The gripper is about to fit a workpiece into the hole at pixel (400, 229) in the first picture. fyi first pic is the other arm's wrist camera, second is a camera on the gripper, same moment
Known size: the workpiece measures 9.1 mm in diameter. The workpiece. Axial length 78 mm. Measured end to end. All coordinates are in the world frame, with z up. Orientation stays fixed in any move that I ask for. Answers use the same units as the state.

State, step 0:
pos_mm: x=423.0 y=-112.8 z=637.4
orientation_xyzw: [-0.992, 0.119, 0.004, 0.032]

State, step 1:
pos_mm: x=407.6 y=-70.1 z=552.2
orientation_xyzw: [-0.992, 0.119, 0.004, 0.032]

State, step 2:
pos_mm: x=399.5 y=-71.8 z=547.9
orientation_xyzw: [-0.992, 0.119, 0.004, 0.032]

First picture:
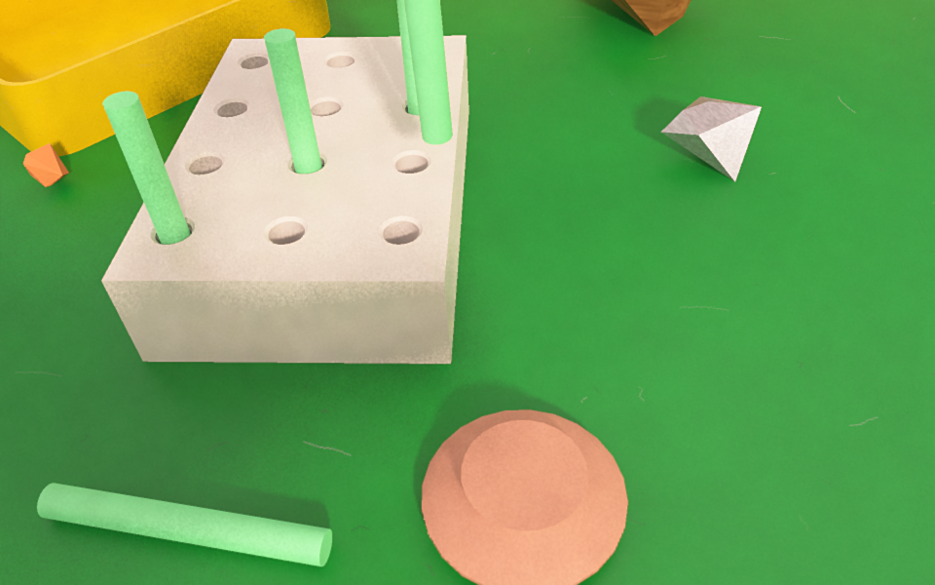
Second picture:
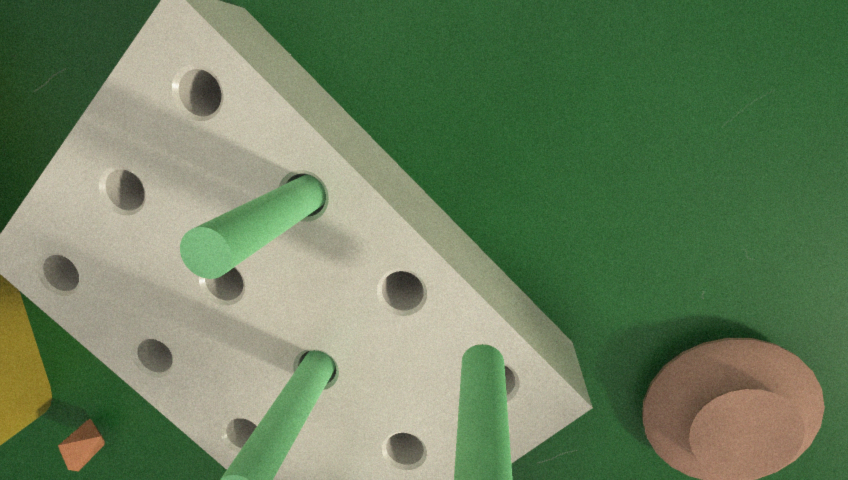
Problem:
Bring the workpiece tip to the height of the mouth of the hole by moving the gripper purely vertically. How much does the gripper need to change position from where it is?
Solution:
x=0.0 y=0.0 z=-22.8

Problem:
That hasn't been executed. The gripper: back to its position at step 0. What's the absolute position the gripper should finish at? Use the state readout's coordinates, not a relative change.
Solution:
x=423.0 y=-112.8 z=637.4

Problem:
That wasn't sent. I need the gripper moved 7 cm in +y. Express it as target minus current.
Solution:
x=0.0 y=70.0 z=0.0
